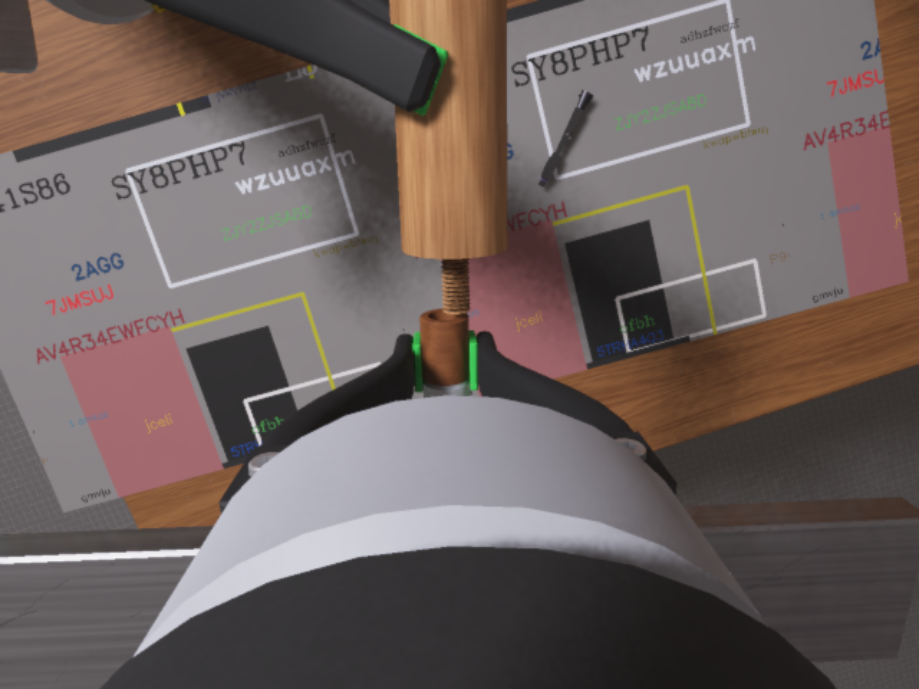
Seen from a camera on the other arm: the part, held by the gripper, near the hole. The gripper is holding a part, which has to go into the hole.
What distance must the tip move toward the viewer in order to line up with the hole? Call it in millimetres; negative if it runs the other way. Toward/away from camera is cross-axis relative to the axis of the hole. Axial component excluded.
-1.8
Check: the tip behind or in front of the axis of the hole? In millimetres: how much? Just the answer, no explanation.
1.8 mm in front
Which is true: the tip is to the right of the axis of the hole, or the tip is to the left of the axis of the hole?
right
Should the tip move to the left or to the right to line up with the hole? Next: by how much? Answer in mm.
3.6 mm left
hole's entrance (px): (444, 315)
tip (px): (456, 310)
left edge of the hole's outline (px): (427, 315)
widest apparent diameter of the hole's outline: 32 px
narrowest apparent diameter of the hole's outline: 10 px
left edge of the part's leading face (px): (442, 311)
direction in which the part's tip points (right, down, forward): [0.02, 0.94, 0.35]
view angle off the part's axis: 72.7°
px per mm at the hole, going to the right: 3.5
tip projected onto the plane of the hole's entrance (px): (456, 316)
